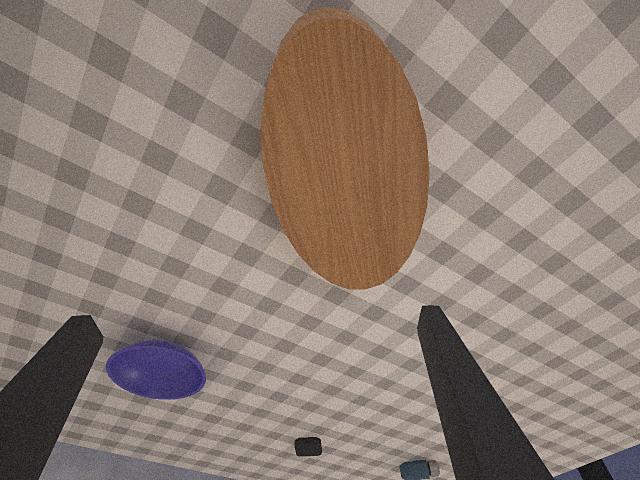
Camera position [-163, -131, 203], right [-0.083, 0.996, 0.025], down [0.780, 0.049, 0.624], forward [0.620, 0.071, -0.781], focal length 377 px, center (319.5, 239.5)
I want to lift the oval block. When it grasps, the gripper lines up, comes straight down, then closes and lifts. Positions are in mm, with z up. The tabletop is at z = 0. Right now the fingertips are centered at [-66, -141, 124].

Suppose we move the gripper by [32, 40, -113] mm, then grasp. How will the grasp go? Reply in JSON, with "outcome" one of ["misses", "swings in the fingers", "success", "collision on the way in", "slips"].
{"outcome": "success"}
